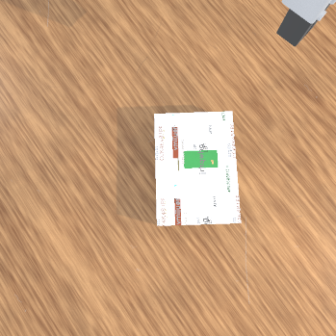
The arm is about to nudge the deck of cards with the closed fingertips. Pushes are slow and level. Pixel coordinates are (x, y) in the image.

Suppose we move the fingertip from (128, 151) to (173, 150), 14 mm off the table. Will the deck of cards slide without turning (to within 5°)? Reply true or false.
false
